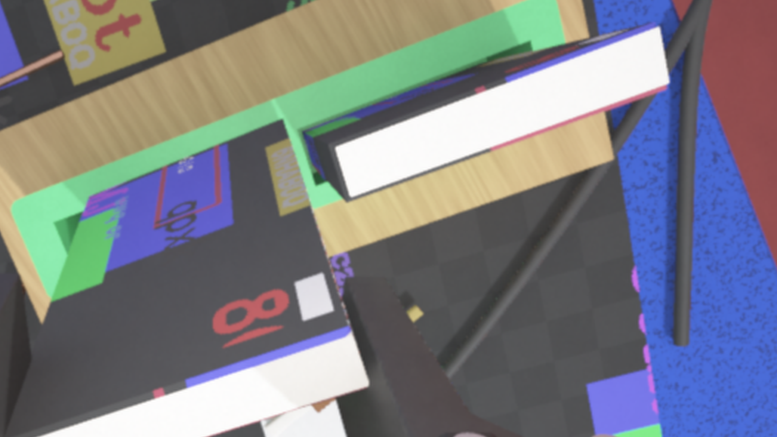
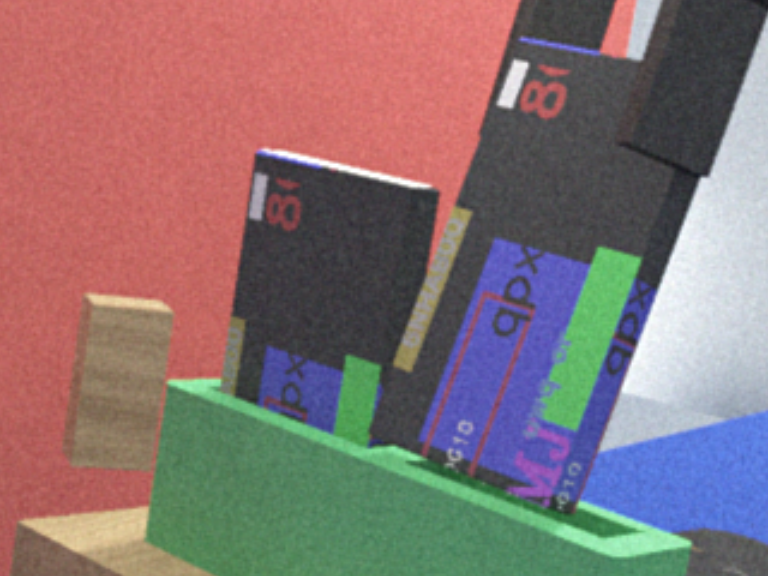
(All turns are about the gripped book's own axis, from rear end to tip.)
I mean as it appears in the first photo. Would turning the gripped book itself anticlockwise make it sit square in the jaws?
No
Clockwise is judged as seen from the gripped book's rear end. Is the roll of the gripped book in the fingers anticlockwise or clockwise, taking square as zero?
Anticlockwise
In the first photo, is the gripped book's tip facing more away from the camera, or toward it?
Away
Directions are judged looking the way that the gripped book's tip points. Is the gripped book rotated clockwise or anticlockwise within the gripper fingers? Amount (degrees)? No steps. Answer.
22.8° anticlockwise
